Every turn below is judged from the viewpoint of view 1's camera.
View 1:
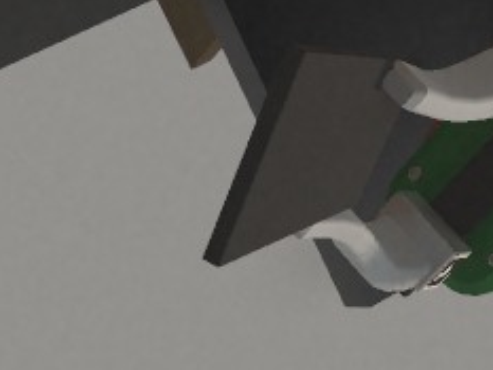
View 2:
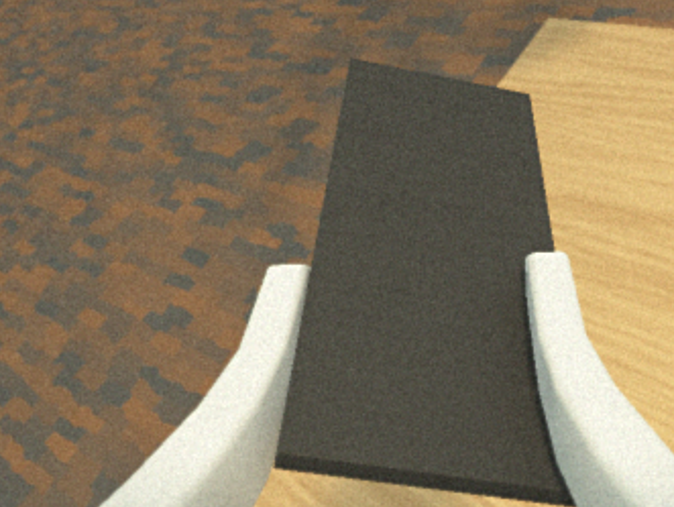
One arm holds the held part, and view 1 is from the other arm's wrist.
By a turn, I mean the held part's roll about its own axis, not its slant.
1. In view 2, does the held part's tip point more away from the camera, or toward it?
Away

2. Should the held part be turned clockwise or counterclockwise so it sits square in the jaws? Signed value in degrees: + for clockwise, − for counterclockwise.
16.6
